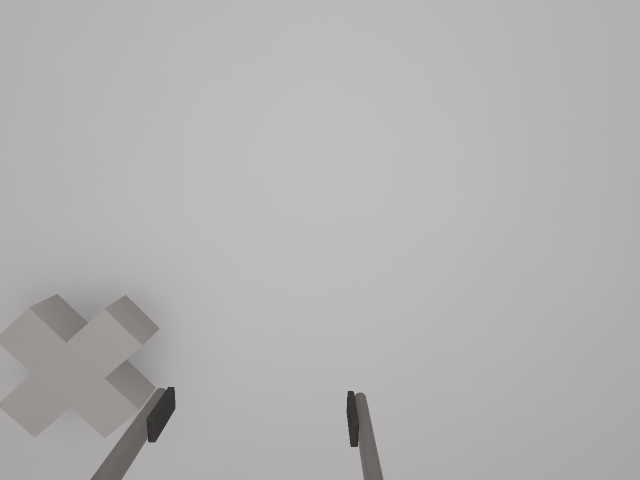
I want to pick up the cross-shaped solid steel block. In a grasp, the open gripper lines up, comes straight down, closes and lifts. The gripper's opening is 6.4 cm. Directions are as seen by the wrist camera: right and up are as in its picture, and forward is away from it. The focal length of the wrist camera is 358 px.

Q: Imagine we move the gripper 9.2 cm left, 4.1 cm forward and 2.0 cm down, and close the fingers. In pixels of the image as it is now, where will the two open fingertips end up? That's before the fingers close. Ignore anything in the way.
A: (20, 401) and (152, 404)

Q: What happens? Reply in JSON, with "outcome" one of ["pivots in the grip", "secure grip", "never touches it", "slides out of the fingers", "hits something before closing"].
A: {"outcome": "hits something before closing"}
